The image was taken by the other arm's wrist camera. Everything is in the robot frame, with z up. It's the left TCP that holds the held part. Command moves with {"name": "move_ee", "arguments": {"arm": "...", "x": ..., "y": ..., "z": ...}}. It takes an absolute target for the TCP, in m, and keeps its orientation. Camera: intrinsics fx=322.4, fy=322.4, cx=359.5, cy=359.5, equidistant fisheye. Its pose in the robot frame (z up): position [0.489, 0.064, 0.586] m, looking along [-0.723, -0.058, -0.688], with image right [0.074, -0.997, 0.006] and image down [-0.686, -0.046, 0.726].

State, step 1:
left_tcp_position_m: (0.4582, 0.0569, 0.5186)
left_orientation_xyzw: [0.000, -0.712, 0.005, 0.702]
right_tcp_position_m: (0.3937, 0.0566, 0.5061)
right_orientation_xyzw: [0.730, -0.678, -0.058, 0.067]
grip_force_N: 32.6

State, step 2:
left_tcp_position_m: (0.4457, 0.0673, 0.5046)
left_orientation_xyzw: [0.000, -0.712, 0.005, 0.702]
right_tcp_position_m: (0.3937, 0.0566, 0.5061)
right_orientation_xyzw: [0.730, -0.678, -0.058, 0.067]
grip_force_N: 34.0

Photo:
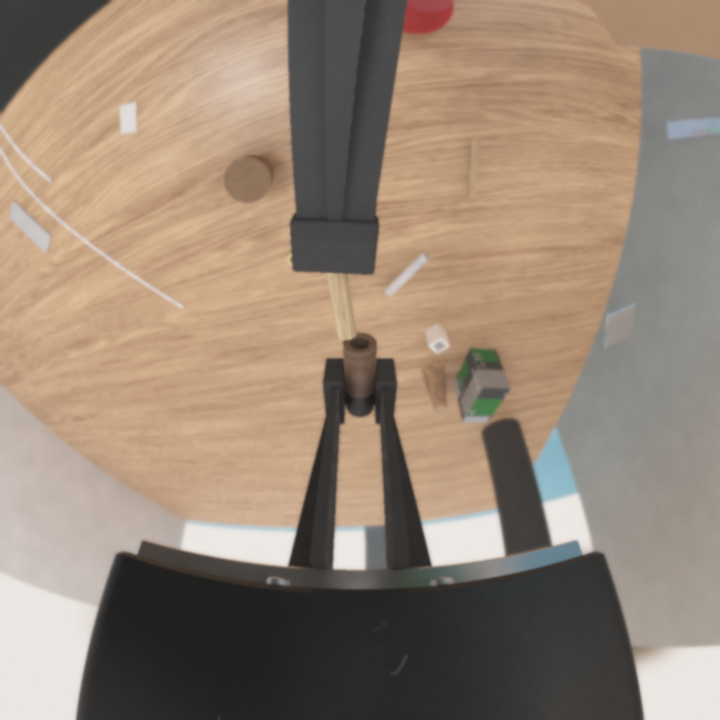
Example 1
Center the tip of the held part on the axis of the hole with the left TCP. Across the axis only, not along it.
{"name": "move_ee", "arguments": {"arm": "left", "x": 0.4459, "y": 0.0633, "z": 0.5034}}
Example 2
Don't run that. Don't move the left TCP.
{"name": "move_ee", "arguments": {"arm": "left", "x": 0.4457, "y": 0.0673, "z": 0.5046}}
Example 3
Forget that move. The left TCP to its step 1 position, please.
{"name": "move_ee", "arguments": {"arm": "left", "x": 0.4582, "y": 0.0569, "z": 0.5186}}
